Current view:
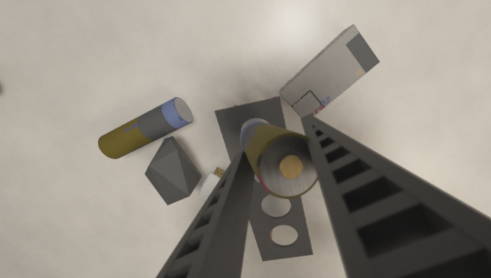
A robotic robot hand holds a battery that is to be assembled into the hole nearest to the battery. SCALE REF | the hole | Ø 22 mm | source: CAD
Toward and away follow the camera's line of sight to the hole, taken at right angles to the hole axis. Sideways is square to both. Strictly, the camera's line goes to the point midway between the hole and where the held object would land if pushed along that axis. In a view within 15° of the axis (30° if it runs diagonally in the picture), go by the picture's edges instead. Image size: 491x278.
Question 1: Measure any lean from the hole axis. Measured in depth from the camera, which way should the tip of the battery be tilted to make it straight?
Toward the camera
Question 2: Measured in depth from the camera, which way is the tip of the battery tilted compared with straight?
Away from the camera
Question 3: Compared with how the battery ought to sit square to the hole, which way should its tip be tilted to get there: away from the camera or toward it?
Toward it
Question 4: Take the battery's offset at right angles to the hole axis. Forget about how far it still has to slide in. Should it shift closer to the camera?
No
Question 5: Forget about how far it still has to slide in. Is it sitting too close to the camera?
Yes
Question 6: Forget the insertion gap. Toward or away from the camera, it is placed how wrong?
Too much toward the camera
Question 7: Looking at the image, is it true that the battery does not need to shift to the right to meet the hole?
Yes
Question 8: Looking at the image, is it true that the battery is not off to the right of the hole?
No
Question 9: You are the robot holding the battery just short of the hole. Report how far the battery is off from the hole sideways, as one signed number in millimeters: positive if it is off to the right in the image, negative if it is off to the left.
+1.0 mm
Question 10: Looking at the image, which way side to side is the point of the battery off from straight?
Left
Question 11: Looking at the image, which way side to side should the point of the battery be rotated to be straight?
Right
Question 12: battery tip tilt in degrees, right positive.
-10
